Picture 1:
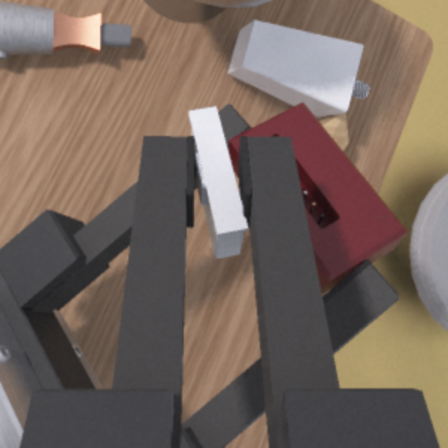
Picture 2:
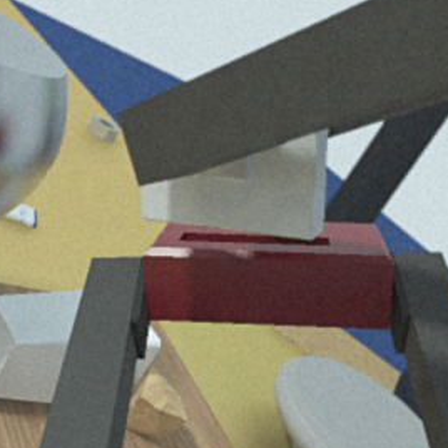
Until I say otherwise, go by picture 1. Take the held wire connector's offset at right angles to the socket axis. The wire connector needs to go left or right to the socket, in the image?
Right

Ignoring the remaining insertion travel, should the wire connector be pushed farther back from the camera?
Yes.

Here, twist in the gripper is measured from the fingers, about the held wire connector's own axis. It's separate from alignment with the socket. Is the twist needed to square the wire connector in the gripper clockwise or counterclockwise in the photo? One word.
clockwise

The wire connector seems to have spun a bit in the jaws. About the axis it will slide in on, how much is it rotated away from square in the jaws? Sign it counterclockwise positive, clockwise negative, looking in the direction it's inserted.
11.8°

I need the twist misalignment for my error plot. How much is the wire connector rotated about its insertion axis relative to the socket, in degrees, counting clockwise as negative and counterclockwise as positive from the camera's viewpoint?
-18.6°

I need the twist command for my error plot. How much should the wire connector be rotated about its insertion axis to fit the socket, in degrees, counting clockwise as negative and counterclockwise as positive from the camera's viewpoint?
18.6°
